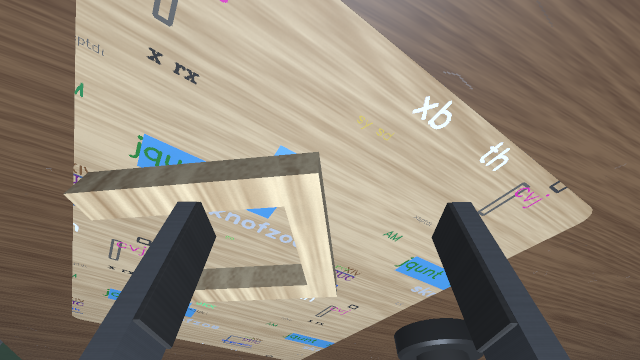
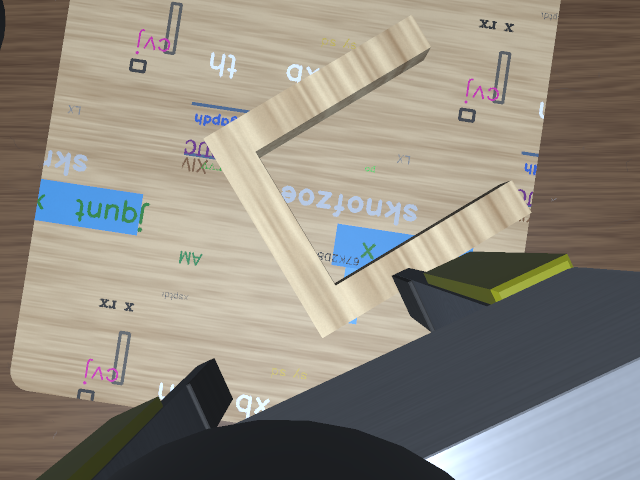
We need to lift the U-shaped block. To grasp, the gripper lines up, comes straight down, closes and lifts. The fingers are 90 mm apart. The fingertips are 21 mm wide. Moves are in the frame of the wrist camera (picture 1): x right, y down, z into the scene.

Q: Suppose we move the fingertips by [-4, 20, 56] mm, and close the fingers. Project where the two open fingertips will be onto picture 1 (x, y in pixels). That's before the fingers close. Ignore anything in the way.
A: [243, 237] and [389, 237]

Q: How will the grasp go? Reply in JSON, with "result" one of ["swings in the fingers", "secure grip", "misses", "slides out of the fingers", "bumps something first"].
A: {"result": "secure grip"}
